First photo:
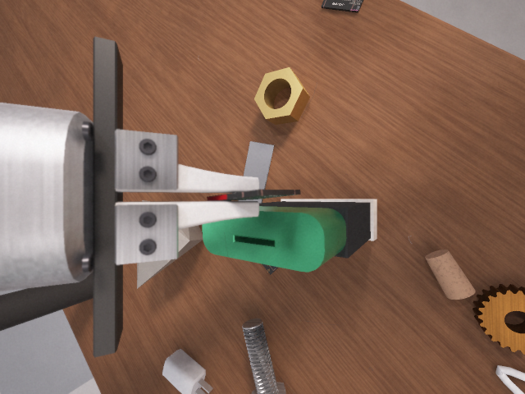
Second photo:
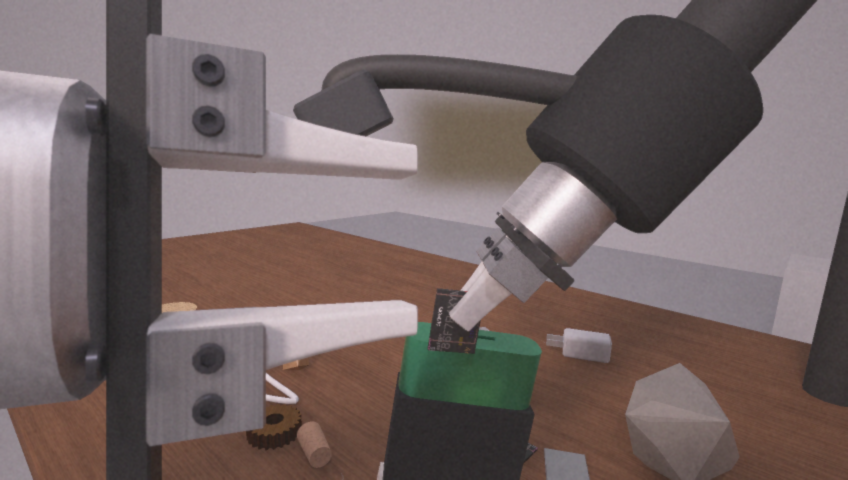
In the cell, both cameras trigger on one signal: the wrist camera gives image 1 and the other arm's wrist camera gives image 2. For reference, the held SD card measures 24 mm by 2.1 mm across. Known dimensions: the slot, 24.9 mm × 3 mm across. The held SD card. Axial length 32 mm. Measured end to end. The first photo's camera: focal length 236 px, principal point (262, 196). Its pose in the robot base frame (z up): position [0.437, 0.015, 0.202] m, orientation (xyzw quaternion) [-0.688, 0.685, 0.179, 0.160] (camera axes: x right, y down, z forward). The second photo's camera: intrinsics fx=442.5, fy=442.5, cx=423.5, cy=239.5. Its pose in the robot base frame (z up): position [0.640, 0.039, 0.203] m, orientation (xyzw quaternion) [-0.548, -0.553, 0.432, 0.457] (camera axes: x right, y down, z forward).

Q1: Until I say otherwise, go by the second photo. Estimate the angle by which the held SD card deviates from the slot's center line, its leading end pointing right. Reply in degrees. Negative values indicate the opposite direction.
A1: 0
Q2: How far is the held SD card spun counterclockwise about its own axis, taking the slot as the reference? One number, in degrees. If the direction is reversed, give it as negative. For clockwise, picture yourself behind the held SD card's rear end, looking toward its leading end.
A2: 6
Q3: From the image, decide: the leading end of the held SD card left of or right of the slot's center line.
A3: left
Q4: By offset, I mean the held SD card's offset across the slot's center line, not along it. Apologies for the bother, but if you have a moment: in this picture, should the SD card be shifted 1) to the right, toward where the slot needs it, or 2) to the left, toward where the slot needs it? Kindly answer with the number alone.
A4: 1
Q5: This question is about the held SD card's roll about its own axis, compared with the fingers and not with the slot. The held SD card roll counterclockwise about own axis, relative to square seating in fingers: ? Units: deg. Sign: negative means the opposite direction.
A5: 6
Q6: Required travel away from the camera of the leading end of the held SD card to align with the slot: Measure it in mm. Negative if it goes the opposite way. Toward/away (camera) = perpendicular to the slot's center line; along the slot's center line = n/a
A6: 25.6
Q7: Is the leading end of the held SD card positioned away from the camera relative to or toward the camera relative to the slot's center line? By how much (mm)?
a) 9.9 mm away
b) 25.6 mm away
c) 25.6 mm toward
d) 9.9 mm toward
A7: c
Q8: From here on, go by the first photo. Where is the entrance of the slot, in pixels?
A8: (252, 241)
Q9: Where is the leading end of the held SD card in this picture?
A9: (277, 194)
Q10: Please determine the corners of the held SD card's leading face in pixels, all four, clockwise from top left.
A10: (255, 195), (300, 189), (300, 194), (256, 199)
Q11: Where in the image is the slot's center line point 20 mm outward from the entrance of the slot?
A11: (224, 249)
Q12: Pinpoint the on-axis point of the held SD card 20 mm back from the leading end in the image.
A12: (250, 195)
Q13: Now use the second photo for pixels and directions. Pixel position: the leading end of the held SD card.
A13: (451, 351)
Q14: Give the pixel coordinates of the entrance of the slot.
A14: (473, 336)
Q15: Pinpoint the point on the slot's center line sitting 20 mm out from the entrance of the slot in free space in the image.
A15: (479, 302)
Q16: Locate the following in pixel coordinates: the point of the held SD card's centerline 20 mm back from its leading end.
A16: (457, 314)
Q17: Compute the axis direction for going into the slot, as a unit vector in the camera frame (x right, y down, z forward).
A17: [-0.15, 0.97, 0.20]
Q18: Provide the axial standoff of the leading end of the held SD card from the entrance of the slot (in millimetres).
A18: 0.2
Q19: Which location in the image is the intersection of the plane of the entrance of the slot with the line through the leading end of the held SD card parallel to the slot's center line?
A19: (450, 351)
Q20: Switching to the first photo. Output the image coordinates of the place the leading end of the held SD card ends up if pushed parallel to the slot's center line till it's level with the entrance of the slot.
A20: (277, 194)
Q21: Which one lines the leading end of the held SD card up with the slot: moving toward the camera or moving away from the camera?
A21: away
